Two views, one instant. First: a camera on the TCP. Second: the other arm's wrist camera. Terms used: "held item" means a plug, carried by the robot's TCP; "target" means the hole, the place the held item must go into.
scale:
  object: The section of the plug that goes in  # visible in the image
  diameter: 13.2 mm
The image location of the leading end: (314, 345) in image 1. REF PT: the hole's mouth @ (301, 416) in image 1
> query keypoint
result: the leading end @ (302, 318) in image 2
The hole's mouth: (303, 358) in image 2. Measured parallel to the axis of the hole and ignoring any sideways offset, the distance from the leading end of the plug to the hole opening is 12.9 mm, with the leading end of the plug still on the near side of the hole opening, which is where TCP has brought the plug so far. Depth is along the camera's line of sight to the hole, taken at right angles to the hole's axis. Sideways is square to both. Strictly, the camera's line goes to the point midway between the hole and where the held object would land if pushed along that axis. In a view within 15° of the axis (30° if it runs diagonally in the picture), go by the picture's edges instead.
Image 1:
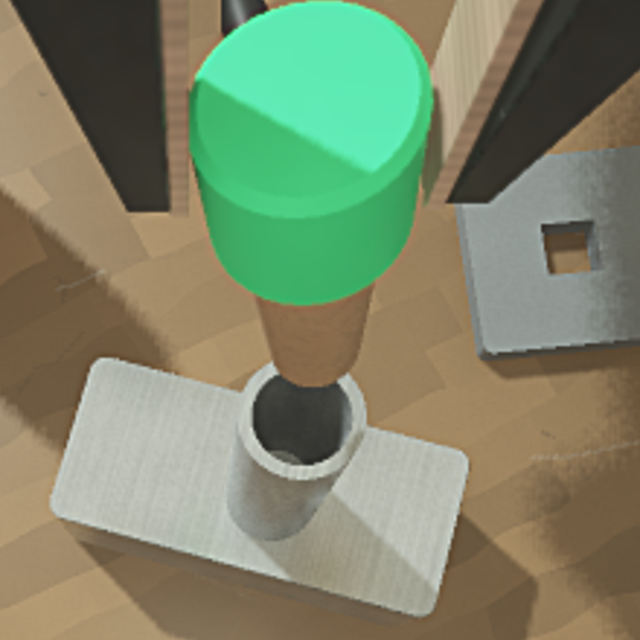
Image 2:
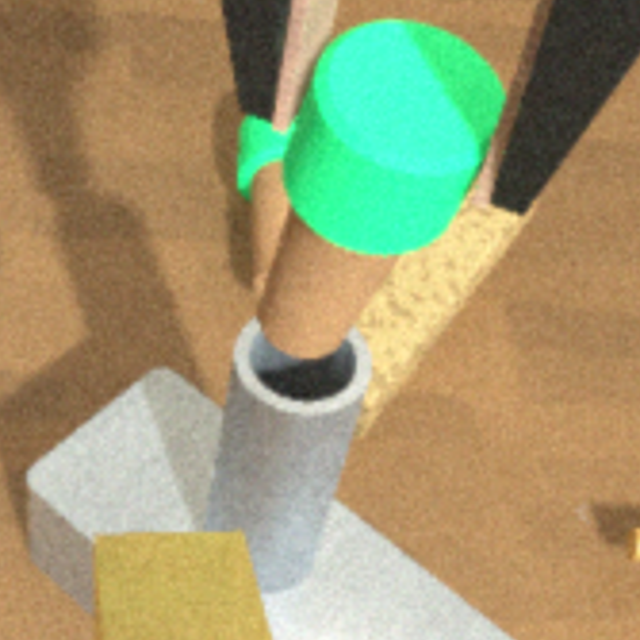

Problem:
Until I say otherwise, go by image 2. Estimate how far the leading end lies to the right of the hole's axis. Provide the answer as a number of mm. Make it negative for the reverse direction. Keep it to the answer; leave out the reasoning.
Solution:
-1.2
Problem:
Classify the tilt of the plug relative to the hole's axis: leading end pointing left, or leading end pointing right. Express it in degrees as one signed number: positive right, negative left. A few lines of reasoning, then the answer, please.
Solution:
Leading end at (302, 318)
30 mm back along its center line: (379, 160)
If it were straight, that would be at (345, 130)
The difference has a component of 40.2 px right
At about 10.06 px/mm, that's 40.2 / 10.06 = 4.0 mm
Its back end leans asin(4.0 / 30) = 8° that way, so its leading end points left
Answer: -8
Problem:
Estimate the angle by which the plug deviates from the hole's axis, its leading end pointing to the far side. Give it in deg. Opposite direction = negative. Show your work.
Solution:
Leading end at (302, 318)
30 mm back along its center line: (379, 160)
If it were straight, that would be at (345, 130)
The difference has a component of 19.7 px to the near side
At about 7.02 px/mm, that's 19.7 / 7.02 = 2.8 mm
Its back end leans asin(2.8 / 30) = 5° that way, so its leading end points to the far side
Answer: +5
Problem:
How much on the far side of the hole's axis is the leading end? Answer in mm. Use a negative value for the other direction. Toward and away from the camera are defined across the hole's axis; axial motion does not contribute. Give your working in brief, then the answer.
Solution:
Image 2: leading end at (302, 318), hole at (303, 358)
Image 1: leading end at (314, 345), hole at (301, 416)
Let g be the gap along the axis, d the offset away from image 2's camera, and s the offset to the right in image 2
s ≈ -1.2 mm
In image 2 it looks 4.6 mm out along the axis: 0.63 g + 0.78 d = 4.6
In image 1 it looks 8.4 mm out along the axis: 0.34 g - 0.76 d - 0.55 s = 8.4
Solving: g = 12.8 mm, d = -4.5 mm
Answer: -4.5
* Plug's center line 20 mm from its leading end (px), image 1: (311, 252)
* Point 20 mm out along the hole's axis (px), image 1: (324, 359)
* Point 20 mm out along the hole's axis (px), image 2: (328, 252)
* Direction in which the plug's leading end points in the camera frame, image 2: [-0.07, 0.44, 0.90]
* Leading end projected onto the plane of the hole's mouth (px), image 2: (287, 383)
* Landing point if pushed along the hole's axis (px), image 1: (301, 383)
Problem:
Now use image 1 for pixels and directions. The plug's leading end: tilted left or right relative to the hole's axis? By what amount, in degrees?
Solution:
9° right
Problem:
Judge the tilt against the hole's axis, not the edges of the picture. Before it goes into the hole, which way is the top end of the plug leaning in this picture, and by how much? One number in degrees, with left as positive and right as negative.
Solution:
9°
